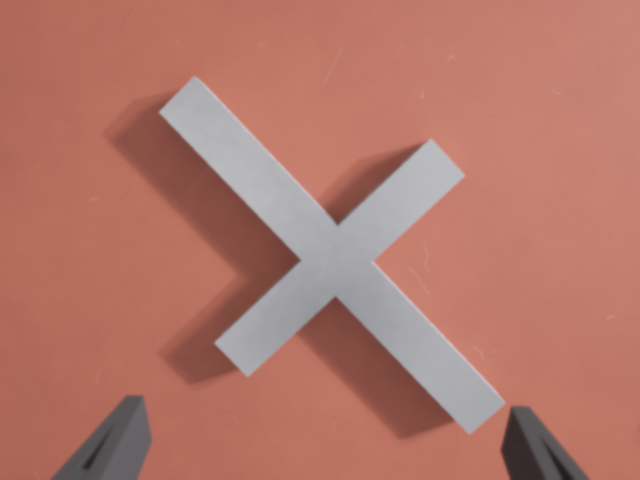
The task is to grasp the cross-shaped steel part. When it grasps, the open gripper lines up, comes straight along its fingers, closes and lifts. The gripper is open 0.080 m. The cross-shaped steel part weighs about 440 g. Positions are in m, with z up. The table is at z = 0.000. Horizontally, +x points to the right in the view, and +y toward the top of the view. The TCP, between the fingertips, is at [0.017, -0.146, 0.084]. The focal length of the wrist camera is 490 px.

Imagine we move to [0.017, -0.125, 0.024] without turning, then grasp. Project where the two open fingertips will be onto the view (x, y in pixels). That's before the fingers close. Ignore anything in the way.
[211, 276] and [445, 281]

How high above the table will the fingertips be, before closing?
0.024 m

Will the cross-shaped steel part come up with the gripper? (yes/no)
no

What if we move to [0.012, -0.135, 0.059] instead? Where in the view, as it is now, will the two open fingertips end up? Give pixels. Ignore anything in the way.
[163, 337] and [457, 344]

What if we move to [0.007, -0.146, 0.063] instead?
[140, 382] and [440, 390]

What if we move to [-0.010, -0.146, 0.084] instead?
[29, 417] and [382, 427]

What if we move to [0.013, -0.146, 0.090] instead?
[118, 431] and [496, 442]

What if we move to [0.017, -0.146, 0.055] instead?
[186, 370] and [468, 377]
